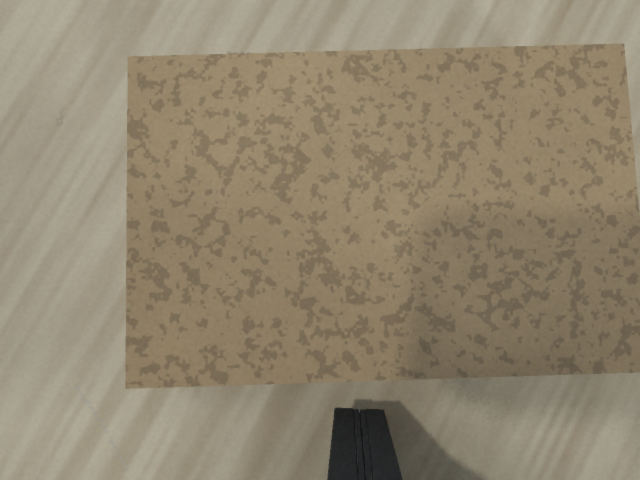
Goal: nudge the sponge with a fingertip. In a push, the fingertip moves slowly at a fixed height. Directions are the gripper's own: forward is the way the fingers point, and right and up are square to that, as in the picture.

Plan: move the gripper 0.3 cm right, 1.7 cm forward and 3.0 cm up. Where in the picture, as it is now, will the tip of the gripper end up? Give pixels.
[374, 276]

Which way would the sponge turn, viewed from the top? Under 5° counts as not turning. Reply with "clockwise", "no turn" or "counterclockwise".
no turn

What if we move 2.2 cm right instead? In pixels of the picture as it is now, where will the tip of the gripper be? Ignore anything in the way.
[457, 440]
